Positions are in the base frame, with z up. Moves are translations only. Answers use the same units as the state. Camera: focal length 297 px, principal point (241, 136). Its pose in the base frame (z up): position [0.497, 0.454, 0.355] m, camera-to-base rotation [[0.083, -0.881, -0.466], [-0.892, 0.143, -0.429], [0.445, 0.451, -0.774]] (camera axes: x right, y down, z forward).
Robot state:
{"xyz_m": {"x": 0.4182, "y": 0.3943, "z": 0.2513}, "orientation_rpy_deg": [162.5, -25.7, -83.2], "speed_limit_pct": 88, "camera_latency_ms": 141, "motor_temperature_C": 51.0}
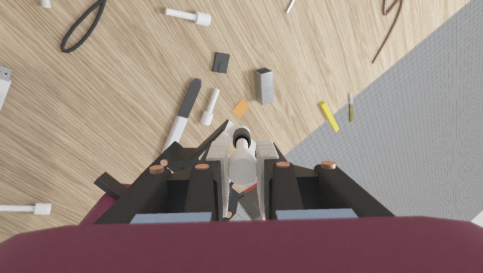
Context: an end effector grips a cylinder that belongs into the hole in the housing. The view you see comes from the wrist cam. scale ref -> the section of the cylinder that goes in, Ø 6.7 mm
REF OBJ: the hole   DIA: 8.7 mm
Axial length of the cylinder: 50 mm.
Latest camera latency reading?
141 ms
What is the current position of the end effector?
{"x": 0.4182, "y": 0.3943, "z": 0.2513}
